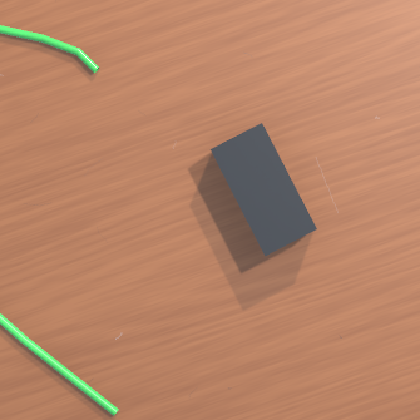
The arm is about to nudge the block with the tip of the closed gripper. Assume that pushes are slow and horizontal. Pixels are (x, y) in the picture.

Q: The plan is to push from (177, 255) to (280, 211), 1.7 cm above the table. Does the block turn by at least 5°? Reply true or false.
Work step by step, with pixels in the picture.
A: In the picture, it goes mostly right.
The center of mass is at (263, 189).
The push's line passes below the center of mass.
Pushing right, below the center of mass, turns it counterclockwise.
Answer: true
